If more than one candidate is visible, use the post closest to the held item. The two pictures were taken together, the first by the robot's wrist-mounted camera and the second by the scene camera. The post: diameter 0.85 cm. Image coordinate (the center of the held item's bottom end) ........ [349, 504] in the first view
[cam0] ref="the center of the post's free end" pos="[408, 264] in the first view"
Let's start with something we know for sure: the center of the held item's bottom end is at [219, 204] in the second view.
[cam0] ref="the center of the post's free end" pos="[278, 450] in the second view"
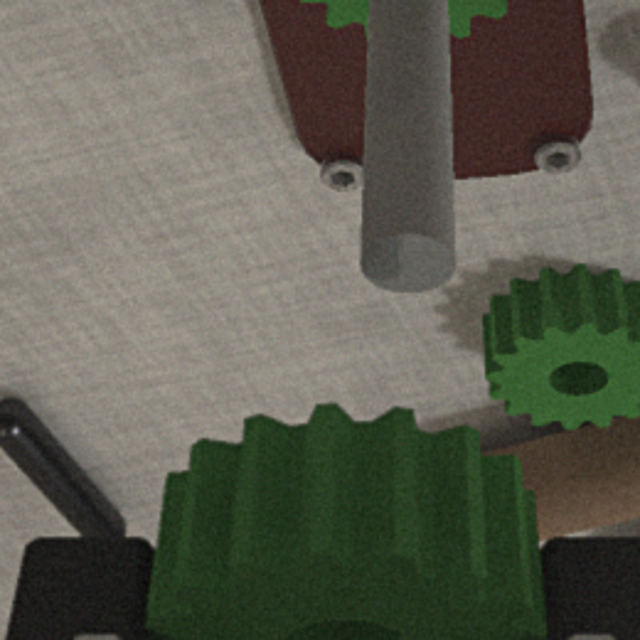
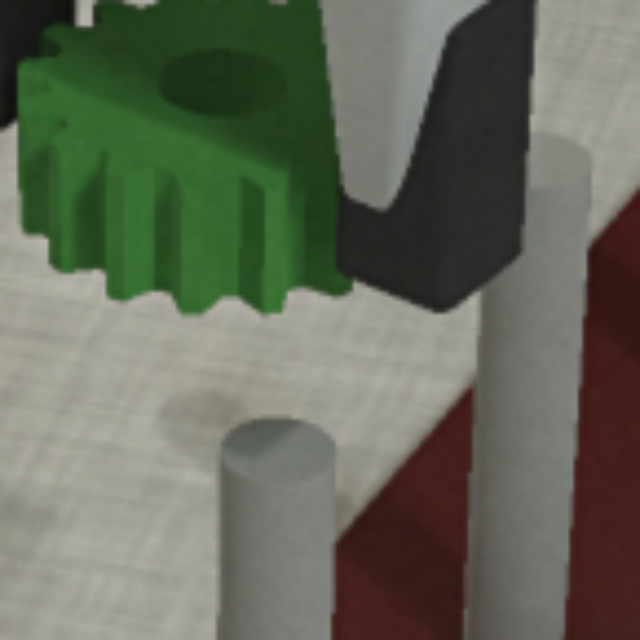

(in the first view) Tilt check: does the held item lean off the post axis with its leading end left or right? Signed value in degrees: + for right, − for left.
-1

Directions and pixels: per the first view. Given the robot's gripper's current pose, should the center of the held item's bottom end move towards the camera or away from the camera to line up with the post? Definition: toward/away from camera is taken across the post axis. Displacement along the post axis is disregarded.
Towards

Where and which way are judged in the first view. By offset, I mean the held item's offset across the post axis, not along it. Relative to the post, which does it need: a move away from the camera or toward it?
toward
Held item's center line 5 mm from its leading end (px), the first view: [347, 573]
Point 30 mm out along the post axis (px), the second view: [285, 93]
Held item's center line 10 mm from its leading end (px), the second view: [221, 83]
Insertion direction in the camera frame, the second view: [0.00, 0.85, 0.53]
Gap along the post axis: 20 mm
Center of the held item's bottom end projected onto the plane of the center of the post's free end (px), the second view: [216, 438]
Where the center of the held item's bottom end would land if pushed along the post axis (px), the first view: [357, 274]

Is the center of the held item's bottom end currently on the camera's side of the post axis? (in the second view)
No
